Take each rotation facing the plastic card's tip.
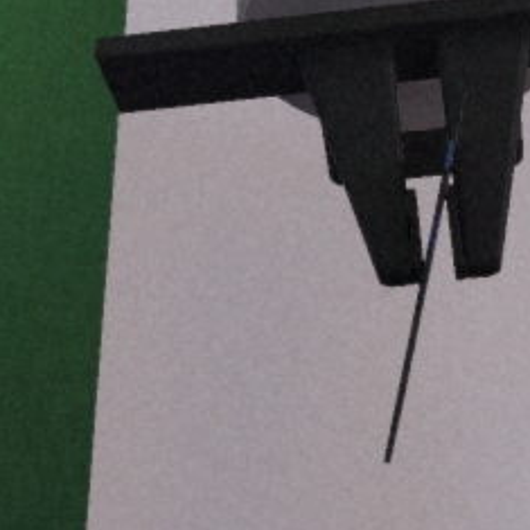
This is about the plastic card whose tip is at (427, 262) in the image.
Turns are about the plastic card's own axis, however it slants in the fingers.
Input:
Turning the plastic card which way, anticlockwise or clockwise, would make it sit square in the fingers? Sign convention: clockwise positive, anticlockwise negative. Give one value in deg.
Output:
-18
